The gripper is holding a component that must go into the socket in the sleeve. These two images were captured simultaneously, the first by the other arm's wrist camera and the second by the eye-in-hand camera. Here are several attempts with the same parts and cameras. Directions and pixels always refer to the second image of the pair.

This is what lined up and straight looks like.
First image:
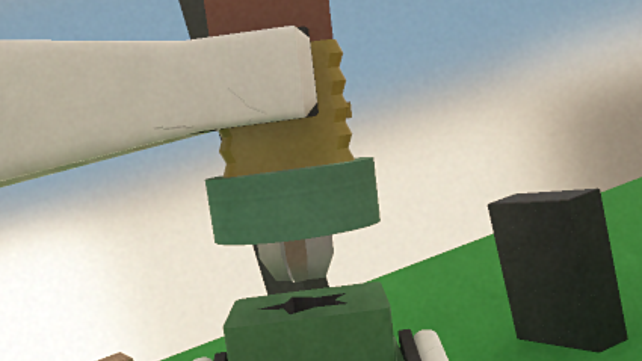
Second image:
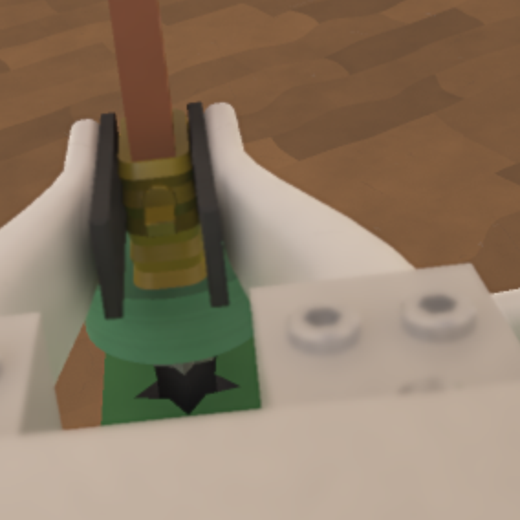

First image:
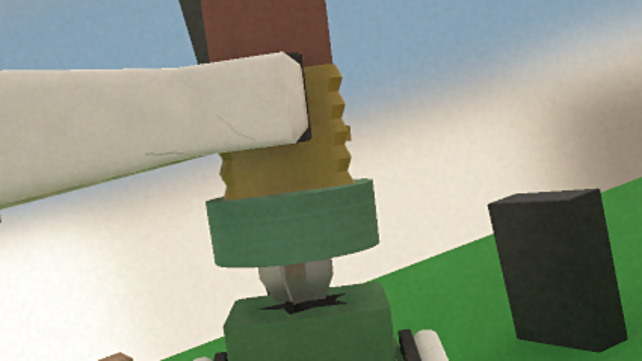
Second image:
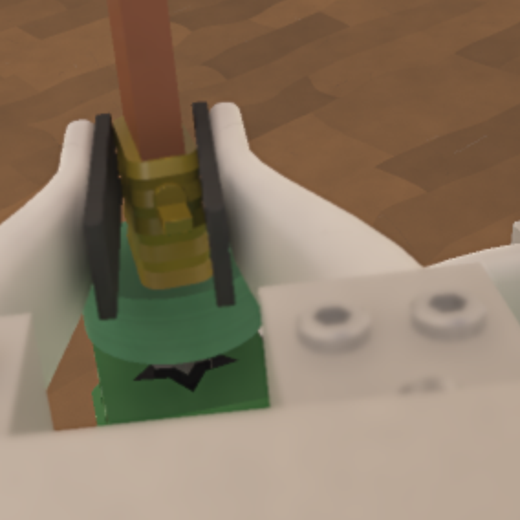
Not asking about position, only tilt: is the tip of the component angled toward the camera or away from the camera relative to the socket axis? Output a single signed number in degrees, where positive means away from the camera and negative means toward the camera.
0
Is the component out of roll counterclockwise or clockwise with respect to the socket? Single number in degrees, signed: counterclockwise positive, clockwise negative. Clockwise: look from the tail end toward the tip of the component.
0
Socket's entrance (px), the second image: (182, 361)
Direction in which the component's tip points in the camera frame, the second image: [0.13, 0.92, 0.38]
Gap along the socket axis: 0.9 mm

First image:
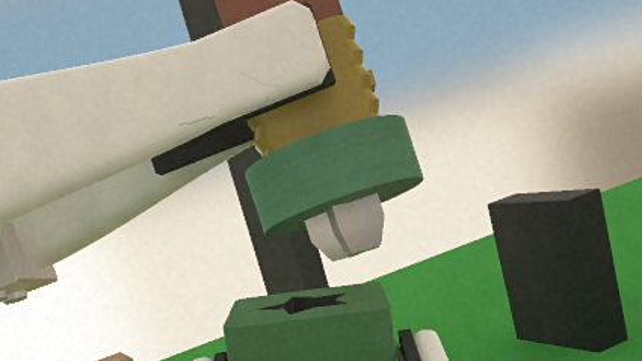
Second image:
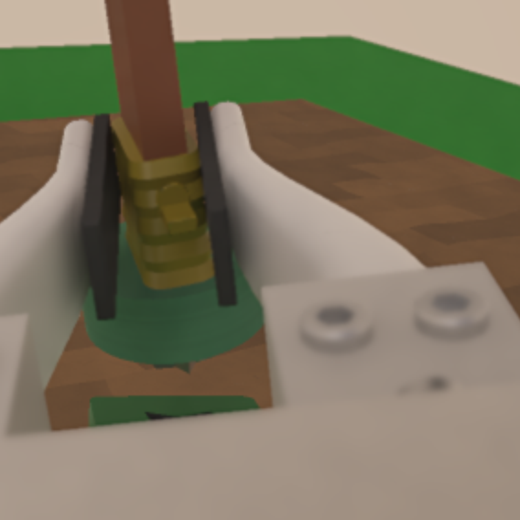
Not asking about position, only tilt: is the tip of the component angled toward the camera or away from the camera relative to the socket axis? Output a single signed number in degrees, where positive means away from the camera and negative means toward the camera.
+14
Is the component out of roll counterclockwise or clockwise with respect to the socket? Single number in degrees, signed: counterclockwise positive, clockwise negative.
+2
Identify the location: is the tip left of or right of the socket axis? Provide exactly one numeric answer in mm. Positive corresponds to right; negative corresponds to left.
-1.1
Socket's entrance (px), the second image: (186, 430)
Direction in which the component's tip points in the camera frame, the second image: [0.13, 0.92, 0.38]
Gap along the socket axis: 7.3 mm

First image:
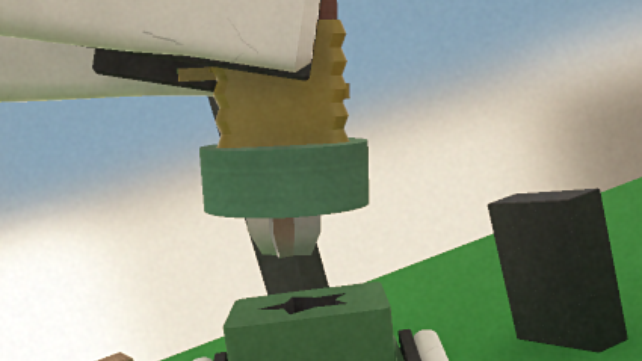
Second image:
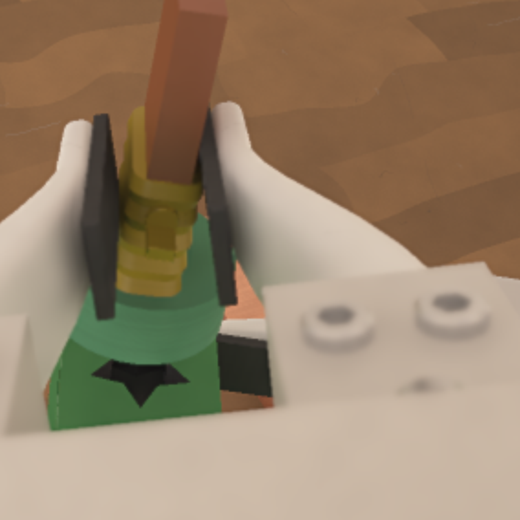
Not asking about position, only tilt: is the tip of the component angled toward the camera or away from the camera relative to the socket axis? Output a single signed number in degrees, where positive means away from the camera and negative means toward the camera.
-5
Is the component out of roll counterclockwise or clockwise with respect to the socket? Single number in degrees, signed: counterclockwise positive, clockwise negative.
0
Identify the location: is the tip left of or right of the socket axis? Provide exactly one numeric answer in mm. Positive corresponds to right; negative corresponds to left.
-2.8
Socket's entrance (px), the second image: (140, 366)
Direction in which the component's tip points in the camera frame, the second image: [-0.15, 0.82, 0.54]
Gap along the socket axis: 8.3 mm

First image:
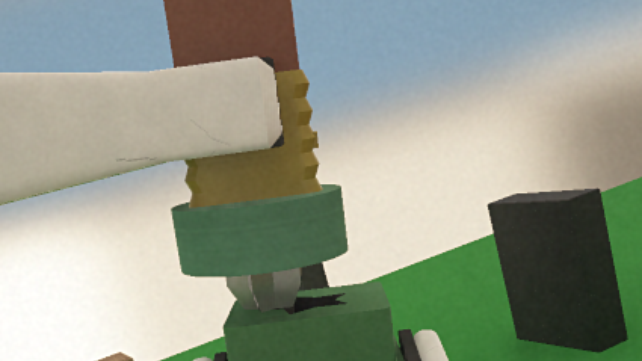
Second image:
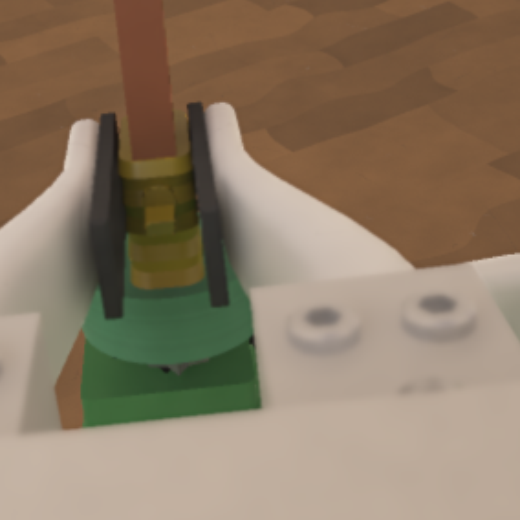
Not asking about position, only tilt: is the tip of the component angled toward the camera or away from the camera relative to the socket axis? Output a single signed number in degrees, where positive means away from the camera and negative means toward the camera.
0
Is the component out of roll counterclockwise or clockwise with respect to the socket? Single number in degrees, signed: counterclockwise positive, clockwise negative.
0
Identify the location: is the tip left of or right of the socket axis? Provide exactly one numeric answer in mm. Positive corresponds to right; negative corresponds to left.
+1.6
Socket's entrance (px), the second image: (165, 343)
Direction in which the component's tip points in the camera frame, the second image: [0.11, 0.92, 0.37]
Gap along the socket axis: 0.6 mm

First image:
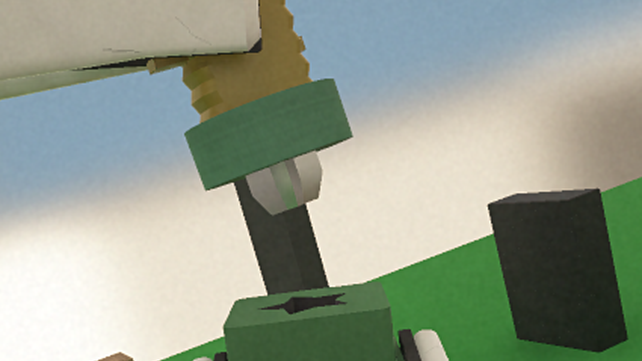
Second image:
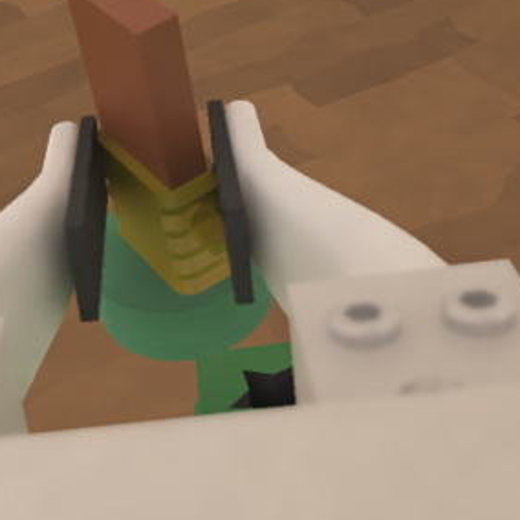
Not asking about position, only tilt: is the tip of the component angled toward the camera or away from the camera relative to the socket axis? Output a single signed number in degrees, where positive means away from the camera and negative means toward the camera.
+12
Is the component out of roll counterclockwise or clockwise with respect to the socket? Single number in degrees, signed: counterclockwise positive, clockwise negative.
+29
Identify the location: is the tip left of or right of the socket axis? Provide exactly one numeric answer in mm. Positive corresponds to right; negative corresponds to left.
-11.8
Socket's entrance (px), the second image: (276, 391)
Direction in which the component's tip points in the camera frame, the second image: [0.19, 0.76, 0.62]
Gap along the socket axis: 15.1 mm
